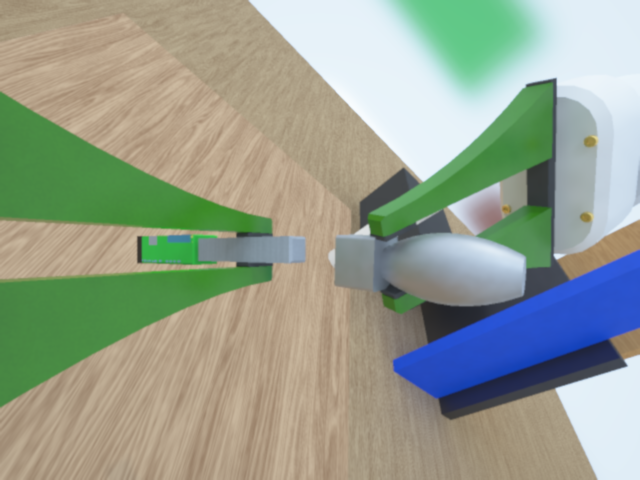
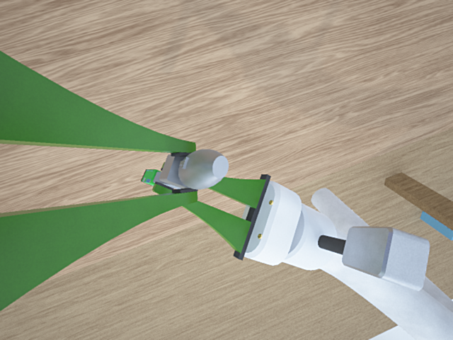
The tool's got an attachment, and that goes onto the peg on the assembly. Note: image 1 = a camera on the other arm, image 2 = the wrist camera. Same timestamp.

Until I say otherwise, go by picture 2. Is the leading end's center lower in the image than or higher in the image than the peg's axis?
Higher
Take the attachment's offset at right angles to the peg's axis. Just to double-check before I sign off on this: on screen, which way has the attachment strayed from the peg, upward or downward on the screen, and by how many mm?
Upward, 6 mm
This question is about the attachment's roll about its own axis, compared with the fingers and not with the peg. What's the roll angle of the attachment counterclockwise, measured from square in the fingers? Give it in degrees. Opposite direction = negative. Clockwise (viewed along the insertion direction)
-23
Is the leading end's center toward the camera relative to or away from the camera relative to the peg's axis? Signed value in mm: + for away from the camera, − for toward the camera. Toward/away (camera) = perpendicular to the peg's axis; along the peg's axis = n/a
-7
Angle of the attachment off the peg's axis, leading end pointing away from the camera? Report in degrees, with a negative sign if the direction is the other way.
-4
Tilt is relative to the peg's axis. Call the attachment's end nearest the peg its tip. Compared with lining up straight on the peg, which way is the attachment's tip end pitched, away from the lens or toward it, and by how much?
Toward the lens, 4°
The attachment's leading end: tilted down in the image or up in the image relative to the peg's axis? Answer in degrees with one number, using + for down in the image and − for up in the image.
3
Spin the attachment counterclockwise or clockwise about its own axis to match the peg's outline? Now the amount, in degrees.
2° clockwise
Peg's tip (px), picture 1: (299, 249)
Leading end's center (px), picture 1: (348, 259)
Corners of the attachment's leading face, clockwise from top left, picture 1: (335, 234), (360, 234), (359, 280), (333, 286)
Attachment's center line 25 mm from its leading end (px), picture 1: (411, 265)
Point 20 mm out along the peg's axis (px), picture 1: (344, 249)
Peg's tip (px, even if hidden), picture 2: (177, 180)
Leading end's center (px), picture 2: (175, 171)
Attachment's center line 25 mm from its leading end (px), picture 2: (191, 170)
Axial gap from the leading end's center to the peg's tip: 17 mm
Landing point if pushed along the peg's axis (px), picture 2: (169, 171)
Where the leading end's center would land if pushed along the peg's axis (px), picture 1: (312, 258)
